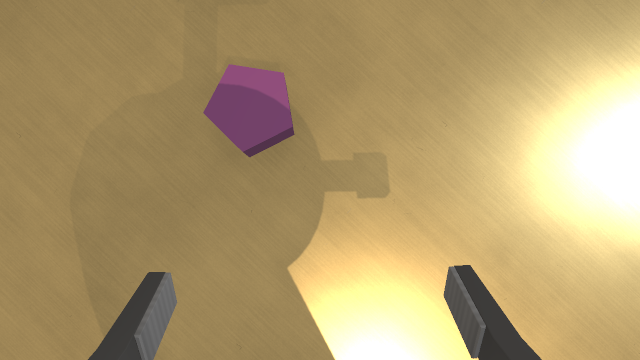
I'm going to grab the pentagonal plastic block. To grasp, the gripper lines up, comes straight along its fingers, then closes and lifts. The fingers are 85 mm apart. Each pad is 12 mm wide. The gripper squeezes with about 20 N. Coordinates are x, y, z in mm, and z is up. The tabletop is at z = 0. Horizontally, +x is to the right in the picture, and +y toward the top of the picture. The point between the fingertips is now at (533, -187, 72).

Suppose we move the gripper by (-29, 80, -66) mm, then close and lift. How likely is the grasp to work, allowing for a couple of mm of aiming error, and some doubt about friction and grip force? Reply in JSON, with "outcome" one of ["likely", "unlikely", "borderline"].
{"outcome": "likely"}

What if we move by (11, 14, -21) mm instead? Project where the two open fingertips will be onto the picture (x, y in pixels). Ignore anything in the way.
(225, 237) and (454, 232)

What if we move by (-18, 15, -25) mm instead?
(150, 232) and (375, 227)

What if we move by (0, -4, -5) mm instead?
(179, 297) and (440, 291)

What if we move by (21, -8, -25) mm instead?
(253, 294) and (476, 288)

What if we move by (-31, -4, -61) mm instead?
(153, 267) and (335, 263)
